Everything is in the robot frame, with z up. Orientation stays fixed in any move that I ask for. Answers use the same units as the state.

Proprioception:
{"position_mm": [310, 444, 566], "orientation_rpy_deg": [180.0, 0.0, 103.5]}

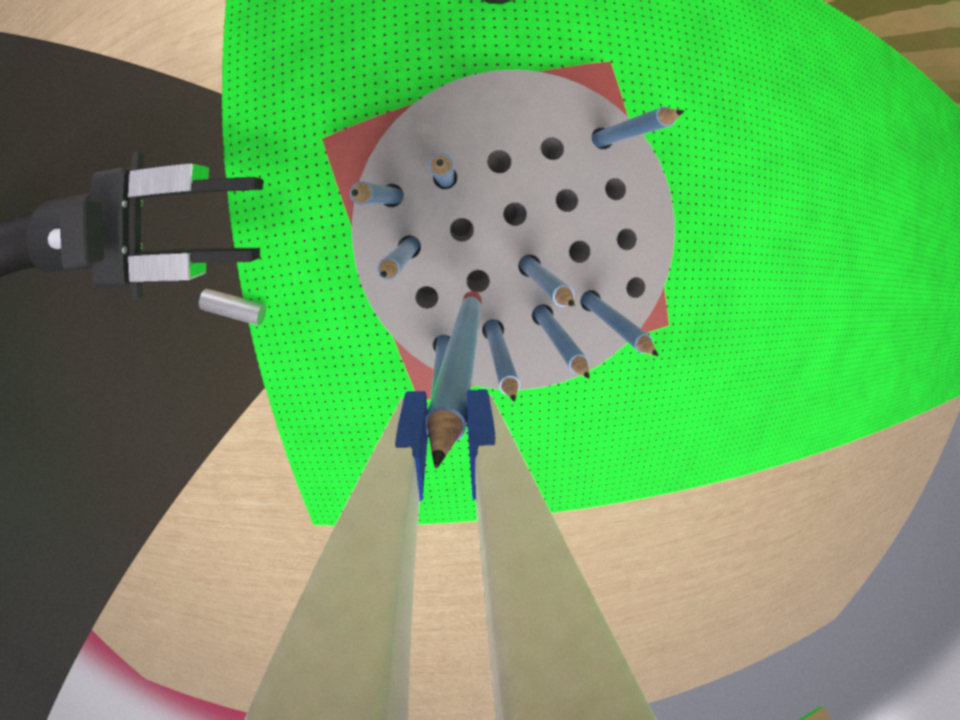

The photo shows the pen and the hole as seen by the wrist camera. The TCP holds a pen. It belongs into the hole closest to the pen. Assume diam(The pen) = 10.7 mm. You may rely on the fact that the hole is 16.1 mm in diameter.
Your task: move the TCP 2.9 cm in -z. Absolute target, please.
[310, 444, 537]
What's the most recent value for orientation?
[180.0, 0.0, 103.5]
